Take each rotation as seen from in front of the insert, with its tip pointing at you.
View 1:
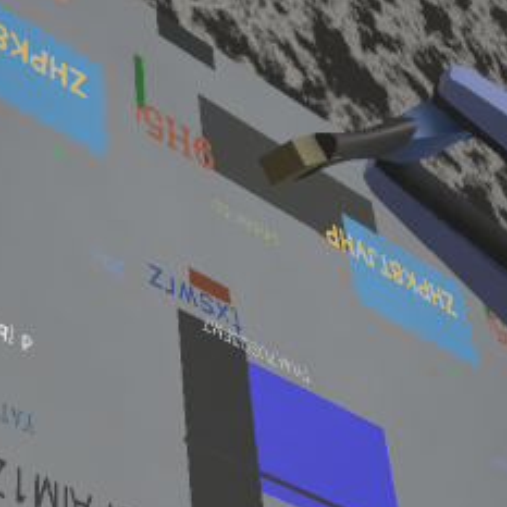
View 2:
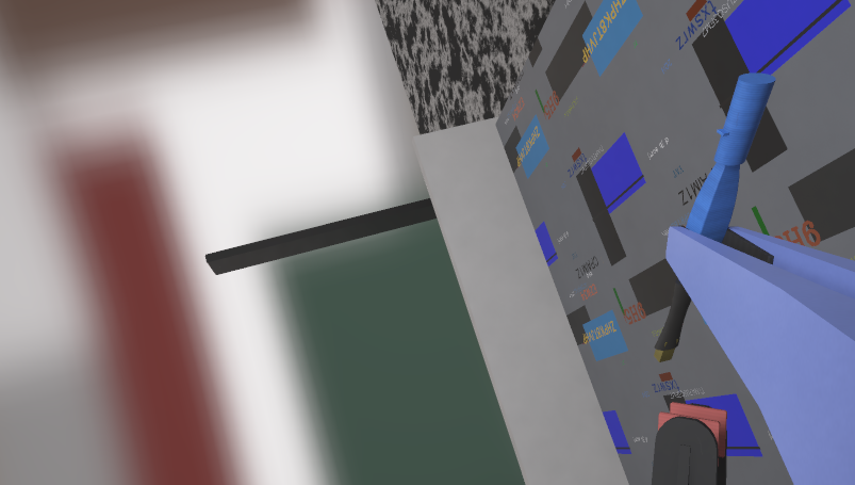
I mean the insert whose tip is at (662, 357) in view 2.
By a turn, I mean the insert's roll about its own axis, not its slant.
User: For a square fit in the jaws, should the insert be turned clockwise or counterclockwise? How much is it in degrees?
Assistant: 18 deg counterclockwise
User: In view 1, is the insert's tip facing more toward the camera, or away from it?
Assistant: toward
